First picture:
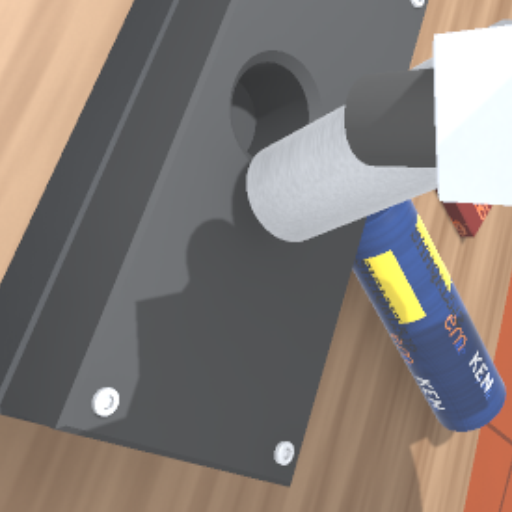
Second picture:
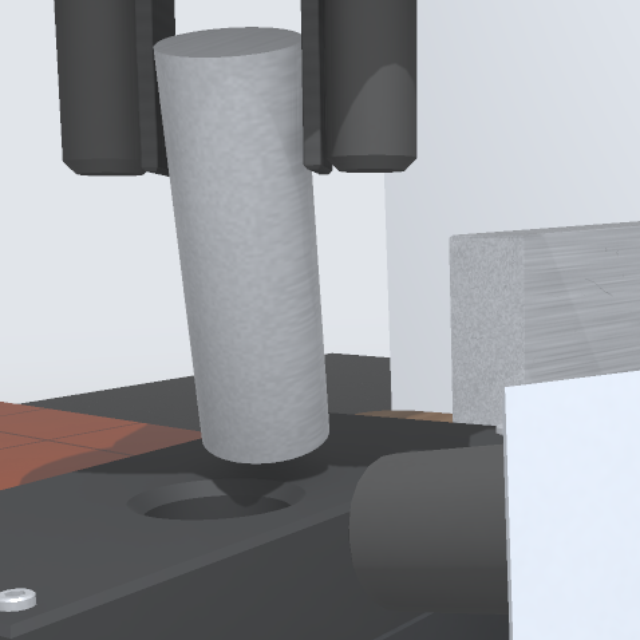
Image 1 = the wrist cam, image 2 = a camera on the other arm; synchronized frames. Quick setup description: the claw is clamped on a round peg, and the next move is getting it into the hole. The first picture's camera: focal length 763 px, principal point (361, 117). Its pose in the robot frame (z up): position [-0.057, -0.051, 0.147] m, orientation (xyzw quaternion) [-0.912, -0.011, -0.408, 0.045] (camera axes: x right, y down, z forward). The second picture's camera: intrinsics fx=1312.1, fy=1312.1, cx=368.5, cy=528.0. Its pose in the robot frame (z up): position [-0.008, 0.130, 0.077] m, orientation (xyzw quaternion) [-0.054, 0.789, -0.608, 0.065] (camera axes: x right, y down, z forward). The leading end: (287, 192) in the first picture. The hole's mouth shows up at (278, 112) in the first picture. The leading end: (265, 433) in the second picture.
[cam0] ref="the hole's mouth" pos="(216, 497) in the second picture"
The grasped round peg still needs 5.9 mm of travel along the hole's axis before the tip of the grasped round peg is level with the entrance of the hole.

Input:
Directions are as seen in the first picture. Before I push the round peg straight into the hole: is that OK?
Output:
Not yet. Swing the round peg's tail end 17° down in the image, pivoting on its leading end. Move the round peg 1.53 cm up in the image and 0.44 cm away from the camera. Then slide it straight in.
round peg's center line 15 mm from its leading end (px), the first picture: (342, 167)
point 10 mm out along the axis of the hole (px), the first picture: (315, 107)
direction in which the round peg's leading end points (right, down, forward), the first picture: [-0.68, 0.35, 0.64]
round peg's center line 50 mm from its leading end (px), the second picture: (231, 76)
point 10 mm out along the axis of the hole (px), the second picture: (211, 424)
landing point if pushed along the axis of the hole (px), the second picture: (268, 473)
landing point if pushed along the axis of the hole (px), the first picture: (266, 193)
